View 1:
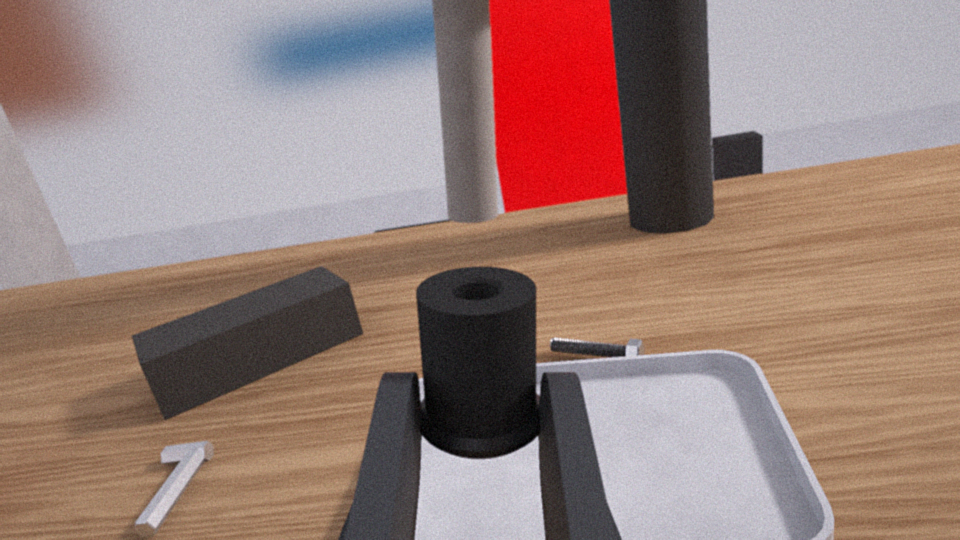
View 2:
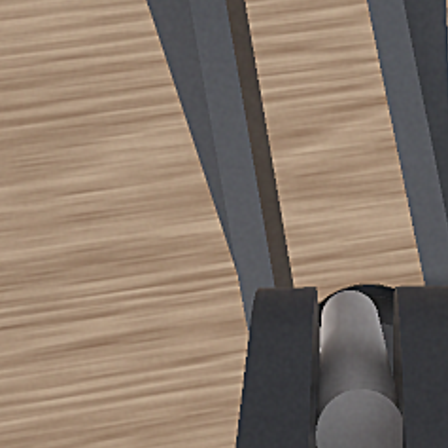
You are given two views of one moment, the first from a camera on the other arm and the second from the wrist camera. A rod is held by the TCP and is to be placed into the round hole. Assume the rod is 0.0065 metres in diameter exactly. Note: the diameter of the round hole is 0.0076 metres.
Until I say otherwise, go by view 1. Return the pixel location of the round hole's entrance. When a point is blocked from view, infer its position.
[476, 288]
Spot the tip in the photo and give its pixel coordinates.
[472, 215]
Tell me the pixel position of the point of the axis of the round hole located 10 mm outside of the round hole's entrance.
[473, 228]
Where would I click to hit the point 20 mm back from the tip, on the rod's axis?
[463, 51]
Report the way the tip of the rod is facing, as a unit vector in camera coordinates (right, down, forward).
[0.05, 0.93, 0.37]
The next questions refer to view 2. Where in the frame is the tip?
[349, 319]
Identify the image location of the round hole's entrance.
[372, 399]
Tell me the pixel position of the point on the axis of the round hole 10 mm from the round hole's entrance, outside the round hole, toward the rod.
[373, 420]
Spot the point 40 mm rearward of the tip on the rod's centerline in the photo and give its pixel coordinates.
[358, 408]
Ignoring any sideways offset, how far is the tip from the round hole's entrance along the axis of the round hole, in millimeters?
15.9 mm
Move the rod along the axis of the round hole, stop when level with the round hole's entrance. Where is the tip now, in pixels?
[349, 297]
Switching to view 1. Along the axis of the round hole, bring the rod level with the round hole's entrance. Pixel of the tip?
[477, 325]
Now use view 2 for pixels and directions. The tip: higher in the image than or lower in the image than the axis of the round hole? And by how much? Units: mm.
Higher, 12.7 mm
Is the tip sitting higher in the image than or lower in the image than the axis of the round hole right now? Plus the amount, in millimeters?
Higher, 12.7 mm
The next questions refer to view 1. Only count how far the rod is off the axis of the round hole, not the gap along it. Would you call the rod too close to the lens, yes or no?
Yes
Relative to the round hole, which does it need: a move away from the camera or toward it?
away
